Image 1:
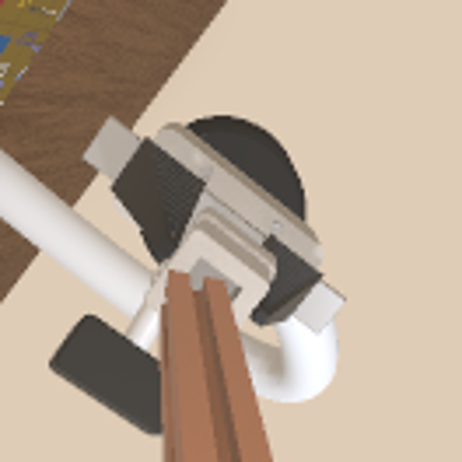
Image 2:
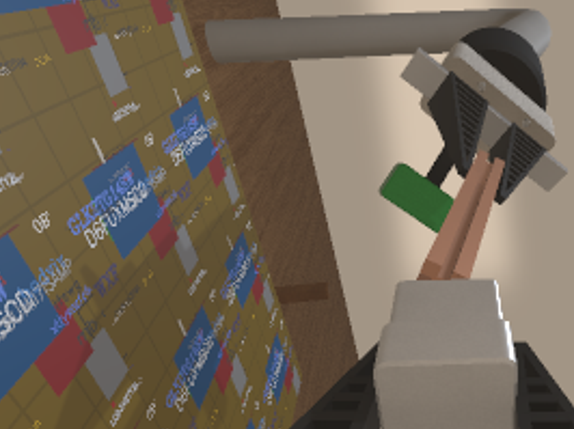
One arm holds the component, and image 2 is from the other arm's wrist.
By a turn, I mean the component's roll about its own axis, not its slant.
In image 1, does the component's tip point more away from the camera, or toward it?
away

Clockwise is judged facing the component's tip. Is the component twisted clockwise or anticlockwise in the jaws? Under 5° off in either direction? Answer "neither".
anticlockwise

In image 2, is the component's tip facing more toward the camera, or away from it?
toward

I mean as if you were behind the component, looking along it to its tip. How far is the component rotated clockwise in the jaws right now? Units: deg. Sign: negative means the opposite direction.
13
